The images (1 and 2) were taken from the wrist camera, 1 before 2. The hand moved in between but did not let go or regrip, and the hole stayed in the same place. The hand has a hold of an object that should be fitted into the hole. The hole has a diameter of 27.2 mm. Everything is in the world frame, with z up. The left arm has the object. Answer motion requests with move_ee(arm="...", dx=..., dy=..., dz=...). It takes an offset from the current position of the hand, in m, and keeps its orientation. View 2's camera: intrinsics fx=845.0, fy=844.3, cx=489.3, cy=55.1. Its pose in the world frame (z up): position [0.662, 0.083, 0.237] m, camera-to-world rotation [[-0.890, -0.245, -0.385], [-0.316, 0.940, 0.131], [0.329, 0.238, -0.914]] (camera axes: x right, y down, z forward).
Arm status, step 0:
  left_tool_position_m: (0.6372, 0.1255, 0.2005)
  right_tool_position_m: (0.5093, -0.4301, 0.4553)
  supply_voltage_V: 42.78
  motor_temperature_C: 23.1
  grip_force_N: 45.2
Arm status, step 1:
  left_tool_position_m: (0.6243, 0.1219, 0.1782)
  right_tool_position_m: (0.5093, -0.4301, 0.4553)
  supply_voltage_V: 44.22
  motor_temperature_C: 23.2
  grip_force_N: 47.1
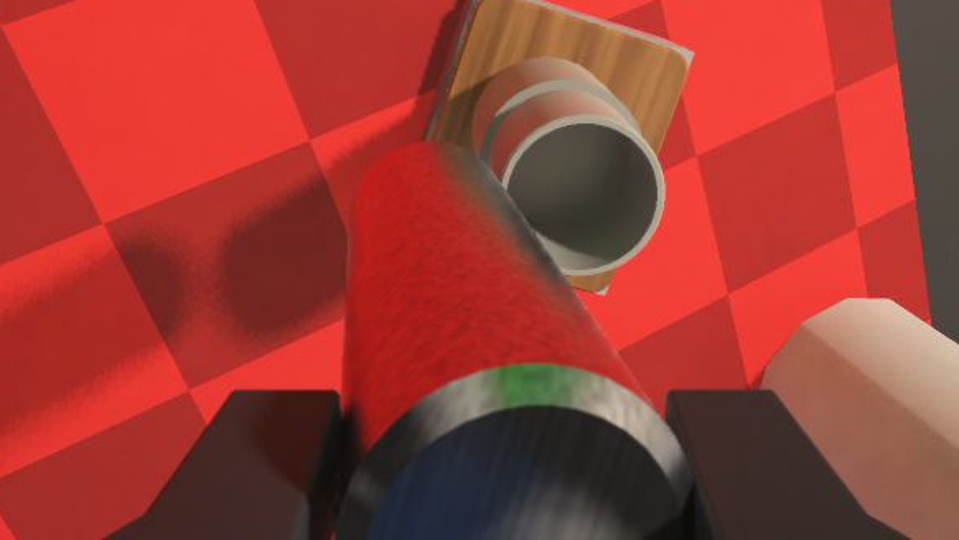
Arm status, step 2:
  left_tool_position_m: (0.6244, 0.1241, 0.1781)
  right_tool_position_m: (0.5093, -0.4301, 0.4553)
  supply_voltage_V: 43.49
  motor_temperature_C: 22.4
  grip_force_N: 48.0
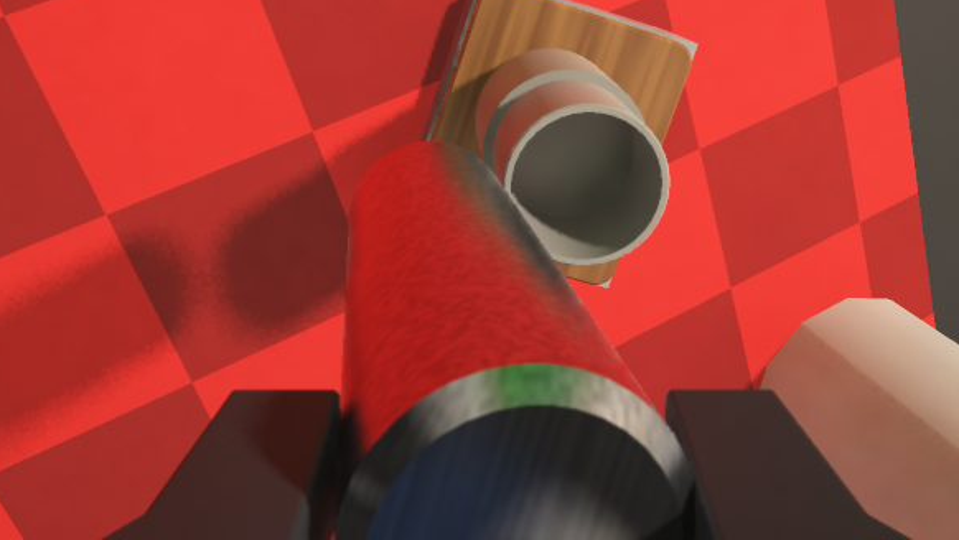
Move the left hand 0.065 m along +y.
move_ee(arm="left", dx=0.0000, dy=0.0650, dz=0.0000)
